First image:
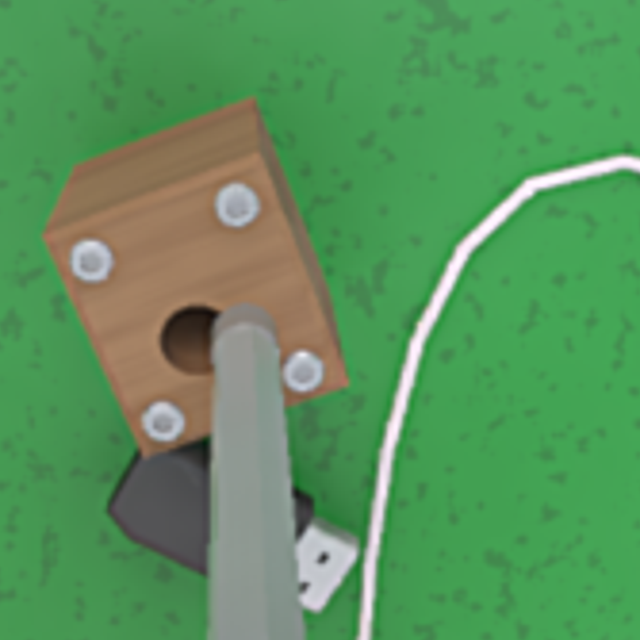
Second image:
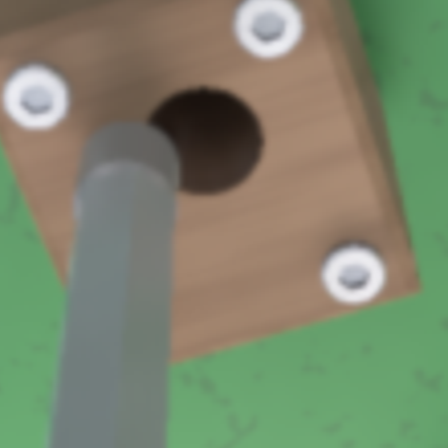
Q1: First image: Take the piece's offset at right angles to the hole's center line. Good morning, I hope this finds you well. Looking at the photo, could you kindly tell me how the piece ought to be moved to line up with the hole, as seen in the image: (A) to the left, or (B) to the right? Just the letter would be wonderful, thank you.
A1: A
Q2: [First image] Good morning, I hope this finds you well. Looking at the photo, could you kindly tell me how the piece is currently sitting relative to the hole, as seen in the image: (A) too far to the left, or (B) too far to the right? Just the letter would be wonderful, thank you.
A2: B
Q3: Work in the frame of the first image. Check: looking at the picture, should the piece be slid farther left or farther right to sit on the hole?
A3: Farther left
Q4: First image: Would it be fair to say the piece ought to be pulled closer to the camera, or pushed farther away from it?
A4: pushed
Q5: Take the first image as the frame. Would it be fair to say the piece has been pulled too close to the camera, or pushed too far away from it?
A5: pulled
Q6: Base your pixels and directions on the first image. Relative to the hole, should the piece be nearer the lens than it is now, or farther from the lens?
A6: Farther
